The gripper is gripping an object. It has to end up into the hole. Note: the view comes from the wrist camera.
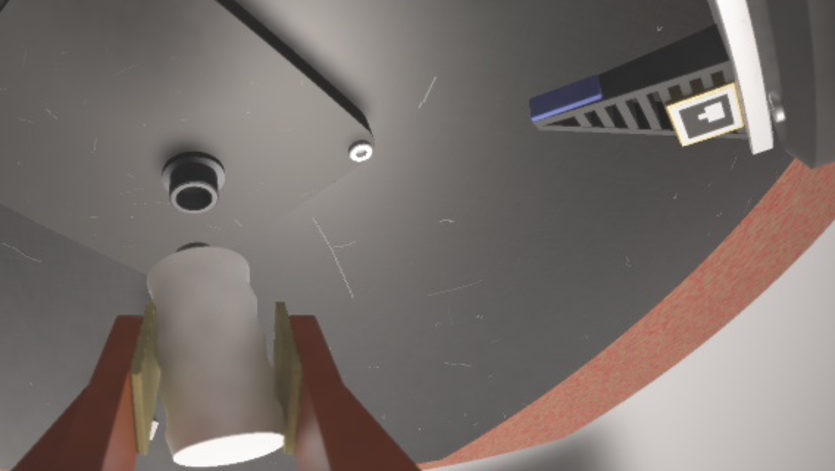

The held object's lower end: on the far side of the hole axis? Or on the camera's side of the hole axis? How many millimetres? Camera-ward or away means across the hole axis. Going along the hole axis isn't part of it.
Camera's side, 13 mm
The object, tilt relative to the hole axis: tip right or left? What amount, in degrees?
Left, 6°
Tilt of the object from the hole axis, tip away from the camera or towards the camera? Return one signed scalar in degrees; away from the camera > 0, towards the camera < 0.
0
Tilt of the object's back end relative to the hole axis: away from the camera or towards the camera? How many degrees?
0°
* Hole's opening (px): [194, 198]
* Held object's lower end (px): [194, 254]
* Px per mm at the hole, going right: 3.9
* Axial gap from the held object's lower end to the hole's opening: 26 mm
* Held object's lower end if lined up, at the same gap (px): [197, 286]
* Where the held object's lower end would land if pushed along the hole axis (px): [191, 163]
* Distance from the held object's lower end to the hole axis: 13 mm
